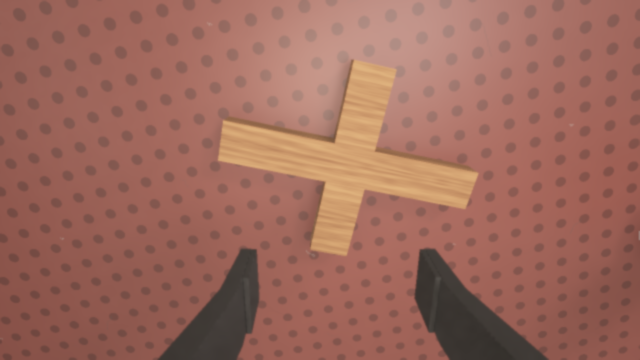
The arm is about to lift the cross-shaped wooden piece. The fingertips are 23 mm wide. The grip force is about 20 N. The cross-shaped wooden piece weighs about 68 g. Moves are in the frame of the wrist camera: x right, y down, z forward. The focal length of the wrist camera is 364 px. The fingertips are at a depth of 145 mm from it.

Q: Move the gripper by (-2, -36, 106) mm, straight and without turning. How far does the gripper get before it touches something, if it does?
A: About 97 mm

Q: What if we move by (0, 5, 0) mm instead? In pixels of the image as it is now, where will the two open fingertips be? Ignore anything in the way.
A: (258, 286) and (416, 285)

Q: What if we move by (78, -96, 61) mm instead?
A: (414, 75) and (524, 76)
